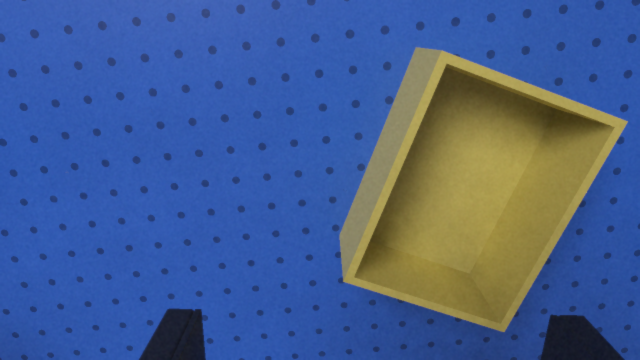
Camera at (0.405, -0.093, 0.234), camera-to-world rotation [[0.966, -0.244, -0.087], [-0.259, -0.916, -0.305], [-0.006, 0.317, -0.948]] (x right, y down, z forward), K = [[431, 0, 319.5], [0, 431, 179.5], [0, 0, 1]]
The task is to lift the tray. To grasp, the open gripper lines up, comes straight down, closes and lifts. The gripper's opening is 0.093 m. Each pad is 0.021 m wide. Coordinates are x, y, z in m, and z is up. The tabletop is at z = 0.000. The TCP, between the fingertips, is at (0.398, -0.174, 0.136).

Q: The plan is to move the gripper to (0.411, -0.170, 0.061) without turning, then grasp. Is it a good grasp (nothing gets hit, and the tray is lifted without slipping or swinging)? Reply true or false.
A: false

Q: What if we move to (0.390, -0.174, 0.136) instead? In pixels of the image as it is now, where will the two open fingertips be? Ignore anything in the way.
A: (177, 346) and (513, 352)

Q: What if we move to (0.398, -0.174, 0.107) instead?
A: (226, 283) and (501, 288)
